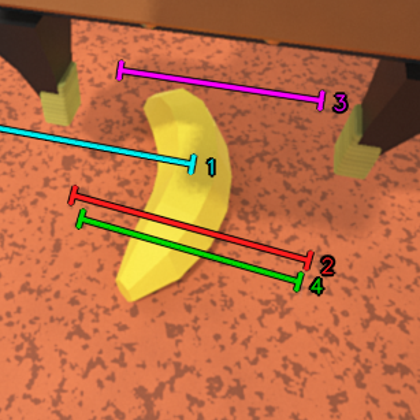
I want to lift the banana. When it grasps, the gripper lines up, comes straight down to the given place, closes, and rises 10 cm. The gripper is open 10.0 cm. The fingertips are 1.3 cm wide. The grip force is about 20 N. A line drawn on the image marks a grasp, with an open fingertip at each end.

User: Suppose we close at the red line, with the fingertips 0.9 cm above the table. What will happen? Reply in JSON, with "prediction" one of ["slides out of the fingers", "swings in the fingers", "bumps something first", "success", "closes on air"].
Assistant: {"prediction": "success"}
